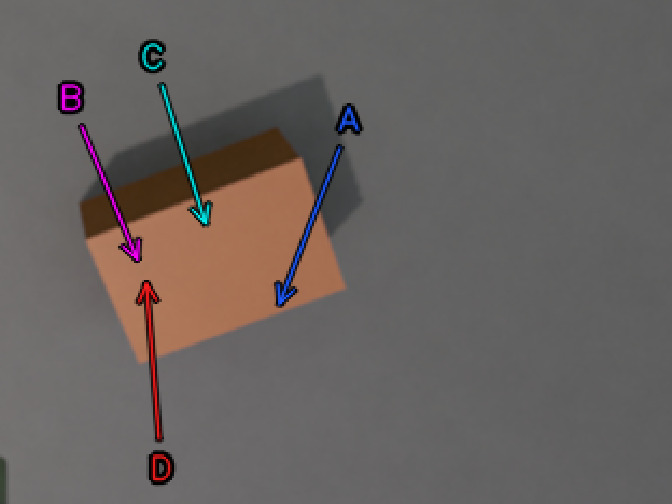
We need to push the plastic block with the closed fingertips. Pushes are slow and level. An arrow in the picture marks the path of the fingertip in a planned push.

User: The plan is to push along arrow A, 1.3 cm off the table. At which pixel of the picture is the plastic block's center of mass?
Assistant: [208, 244]

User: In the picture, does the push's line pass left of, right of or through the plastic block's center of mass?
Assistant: Right of it

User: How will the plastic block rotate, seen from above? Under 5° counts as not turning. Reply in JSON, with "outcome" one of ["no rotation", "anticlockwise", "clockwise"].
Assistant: {"outcome": "clockwise"}
